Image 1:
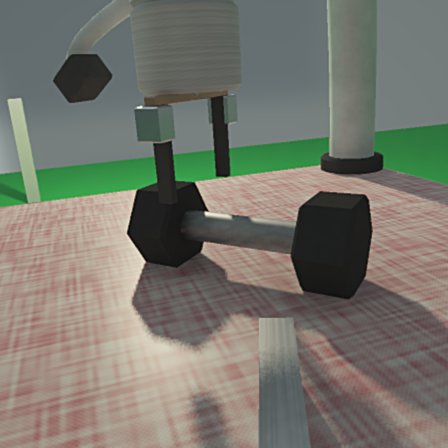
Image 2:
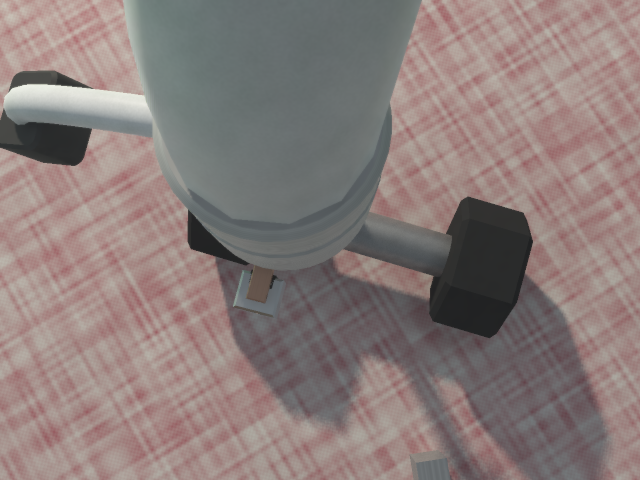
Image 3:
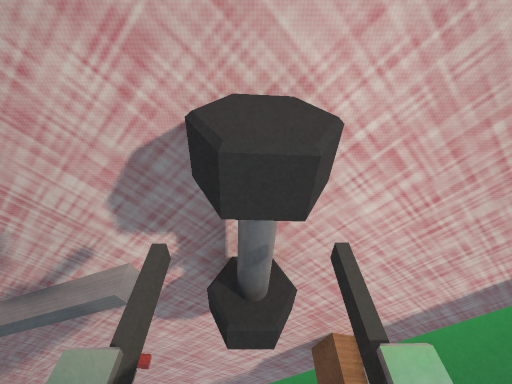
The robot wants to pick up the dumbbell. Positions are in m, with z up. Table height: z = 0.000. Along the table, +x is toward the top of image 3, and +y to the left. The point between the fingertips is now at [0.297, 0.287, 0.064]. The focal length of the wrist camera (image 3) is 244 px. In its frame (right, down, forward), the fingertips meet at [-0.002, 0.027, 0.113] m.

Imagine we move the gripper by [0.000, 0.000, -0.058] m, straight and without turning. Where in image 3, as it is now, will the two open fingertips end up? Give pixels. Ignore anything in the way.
[192, 179] and [308, 179]

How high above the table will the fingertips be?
0.005 m

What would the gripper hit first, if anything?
Nothing
